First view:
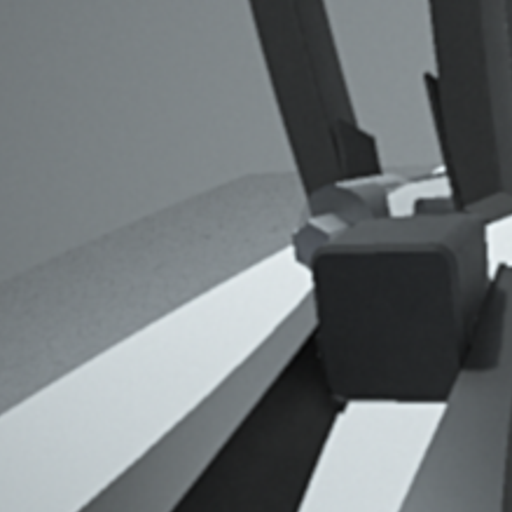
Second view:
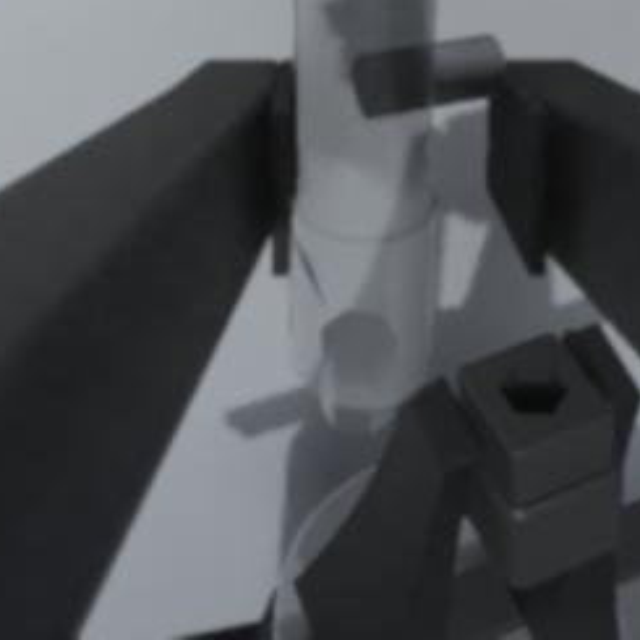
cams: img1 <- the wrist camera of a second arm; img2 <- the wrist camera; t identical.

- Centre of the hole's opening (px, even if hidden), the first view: (440, 269)
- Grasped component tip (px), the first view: (311, 247)
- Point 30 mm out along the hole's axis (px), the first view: (481, 226)
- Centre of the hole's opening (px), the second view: (533, 389)
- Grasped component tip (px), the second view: (357, 411)
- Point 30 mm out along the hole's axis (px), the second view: (530, 211)
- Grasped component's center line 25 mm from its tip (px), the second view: (360, 236)
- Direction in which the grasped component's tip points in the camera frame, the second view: [0.00, 0.90, 0.44]
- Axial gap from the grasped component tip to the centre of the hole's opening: 0.0100 m
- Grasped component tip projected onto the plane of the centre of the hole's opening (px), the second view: (364, 467)
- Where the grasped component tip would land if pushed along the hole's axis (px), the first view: (285, 262)
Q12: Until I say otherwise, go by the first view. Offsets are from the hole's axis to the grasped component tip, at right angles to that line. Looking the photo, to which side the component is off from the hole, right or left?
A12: Left
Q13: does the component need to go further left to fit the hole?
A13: no
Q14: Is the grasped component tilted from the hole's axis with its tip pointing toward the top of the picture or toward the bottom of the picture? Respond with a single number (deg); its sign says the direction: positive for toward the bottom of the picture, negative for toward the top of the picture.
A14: -4
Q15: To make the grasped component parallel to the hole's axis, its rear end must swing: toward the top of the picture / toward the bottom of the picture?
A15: Up
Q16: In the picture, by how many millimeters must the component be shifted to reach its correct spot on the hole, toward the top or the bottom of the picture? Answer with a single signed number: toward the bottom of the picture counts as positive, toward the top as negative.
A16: +1.1 mm
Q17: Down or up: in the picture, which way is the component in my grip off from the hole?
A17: up
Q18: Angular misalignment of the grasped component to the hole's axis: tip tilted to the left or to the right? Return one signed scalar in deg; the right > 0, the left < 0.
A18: -8
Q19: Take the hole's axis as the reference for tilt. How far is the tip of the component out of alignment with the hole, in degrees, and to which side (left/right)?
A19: 8 degrees, left
